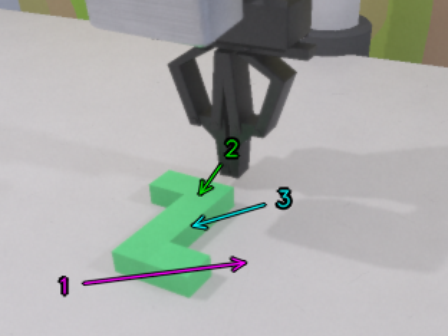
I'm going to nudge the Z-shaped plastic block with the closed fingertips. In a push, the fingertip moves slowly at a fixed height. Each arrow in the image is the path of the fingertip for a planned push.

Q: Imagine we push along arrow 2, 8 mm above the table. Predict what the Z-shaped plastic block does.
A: It slides along with almost no turn.
